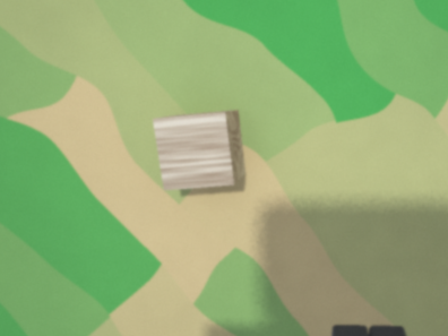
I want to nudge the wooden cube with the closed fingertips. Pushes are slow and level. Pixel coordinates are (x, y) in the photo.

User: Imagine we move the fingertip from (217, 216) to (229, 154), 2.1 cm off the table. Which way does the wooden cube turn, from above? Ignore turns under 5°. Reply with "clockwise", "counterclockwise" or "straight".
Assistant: counterclockwise
